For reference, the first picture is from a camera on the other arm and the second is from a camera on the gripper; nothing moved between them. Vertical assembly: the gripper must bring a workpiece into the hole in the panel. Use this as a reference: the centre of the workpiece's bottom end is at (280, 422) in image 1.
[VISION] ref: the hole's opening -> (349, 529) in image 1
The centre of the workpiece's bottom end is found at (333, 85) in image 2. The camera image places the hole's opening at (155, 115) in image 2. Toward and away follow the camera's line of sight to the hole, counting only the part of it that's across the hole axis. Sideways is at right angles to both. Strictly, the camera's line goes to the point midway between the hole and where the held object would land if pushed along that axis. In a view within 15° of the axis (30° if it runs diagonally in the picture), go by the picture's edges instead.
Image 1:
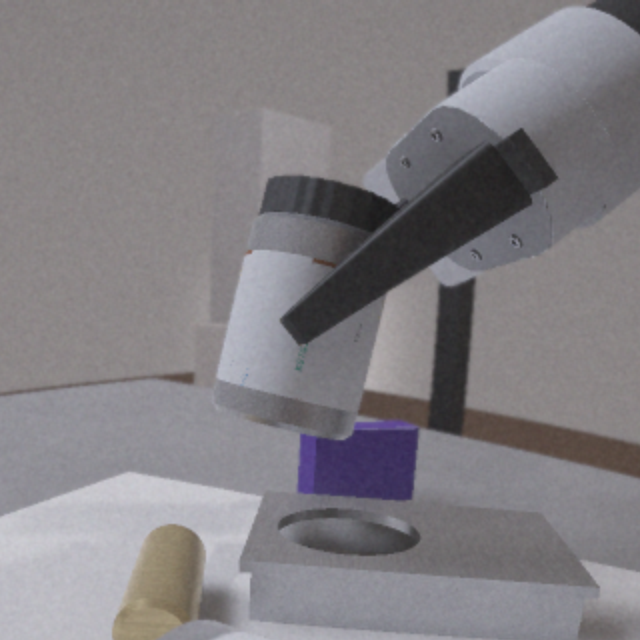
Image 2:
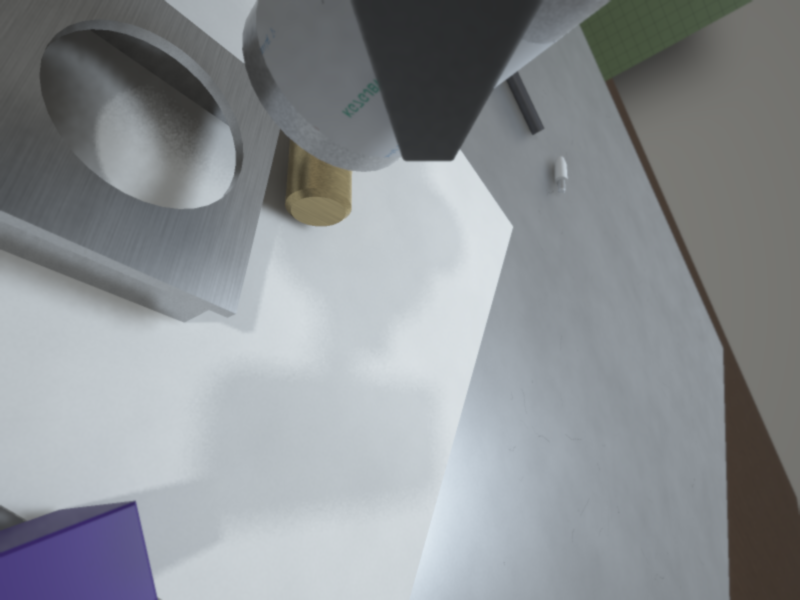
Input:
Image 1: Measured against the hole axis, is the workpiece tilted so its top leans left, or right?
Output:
Right
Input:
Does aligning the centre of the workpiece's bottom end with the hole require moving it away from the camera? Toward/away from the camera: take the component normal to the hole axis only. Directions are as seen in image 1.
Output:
Yes
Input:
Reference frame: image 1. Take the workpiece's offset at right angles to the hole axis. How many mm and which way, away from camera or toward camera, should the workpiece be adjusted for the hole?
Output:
5.9 mm away from the camera.
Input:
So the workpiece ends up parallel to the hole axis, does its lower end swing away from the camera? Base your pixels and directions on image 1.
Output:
Yes
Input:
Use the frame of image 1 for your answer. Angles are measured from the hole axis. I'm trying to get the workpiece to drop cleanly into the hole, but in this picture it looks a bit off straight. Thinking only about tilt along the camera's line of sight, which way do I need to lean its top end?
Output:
Toward the camera
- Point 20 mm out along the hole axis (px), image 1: (353, 473)
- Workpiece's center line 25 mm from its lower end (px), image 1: (298, 347)
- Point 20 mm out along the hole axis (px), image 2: (196, 71)
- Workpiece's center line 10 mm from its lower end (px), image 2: (355, 60)
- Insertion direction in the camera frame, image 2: [-0.74, 0.28, 0.61]
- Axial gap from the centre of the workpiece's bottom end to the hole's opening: 36.9 mm
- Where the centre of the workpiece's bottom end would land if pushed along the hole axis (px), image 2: (246, 153)
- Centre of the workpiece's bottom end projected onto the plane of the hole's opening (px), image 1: (275, 530)
